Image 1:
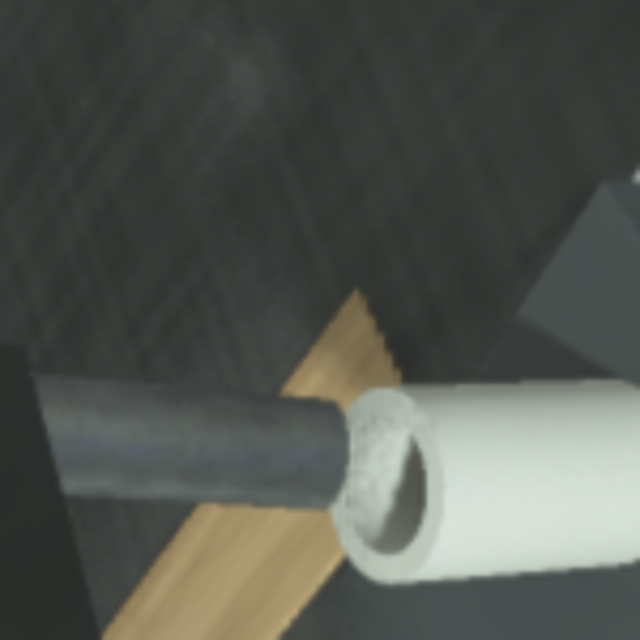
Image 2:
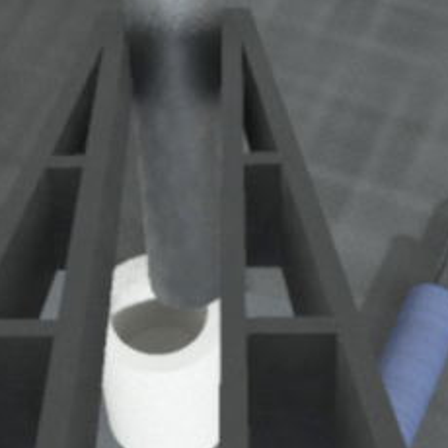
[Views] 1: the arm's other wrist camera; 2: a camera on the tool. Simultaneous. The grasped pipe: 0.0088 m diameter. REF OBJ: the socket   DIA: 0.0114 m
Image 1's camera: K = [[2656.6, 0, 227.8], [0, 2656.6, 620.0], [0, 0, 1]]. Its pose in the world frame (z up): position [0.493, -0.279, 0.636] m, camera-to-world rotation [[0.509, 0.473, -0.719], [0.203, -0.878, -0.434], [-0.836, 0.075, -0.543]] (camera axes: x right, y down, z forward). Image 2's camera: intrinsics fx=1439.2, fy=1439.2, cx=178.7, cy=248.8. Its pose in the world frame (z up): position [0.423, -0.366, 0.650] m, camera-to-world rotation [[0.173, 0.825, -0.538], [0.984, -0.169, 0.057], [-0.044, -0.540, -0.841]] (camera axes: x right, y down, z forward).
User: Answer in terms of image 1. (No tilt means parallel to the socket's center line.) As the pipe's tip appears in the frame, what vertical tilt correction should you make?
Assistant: Tip tilted up
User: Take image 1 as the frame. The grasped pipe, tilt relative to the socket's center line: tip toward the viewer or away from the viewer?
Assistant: Toward
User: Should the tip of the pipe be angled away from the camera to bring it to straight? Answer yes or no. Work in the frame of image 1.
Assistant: yes
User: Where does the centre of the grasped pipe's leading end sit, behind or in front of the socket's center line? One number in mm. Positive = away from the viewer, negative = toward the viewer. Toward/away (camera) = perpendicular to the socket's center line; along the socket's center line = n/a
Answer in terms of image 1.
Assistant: -3
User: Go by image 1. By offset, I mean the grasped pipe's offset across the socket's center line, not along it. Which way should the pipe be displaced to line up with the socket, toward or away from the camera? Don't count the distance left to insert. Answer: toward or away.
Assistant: away
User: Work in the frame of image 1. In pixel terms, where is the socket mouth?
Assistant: (384, 485)
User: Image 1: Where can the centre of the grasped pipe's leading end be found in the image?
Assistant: (323, 454)
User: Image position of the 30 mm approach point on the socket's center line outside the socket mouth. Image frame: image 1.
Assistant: (62, 504)
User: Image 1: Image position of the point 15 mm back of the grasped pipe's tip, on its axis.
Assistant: (148, 442)
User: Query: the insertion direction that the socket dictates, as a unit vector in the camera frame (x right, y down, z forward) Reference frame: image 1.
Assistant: [0.84, -0.07, 0.54]
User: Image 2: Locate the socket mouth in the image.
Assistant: (158, 312)
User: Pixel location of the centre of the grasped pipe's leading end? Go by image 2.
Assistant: (188, 279)
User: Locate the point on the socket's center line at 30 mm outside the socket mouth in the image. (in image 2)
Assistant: (141, 156)
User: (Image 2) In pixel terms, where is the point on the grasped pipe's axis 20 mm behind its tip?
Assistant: (181, 145)
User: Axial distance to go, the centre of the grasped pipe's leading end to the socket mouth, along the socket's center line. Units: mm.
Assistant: 8 mm
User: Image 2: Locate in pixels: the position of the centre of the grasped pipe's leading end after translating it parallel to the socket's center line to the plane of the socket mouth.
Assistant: (191, 314)
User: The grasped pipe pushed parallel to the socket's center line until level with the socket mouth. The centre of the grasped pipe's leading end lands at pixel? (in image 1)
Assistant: (402, 450)
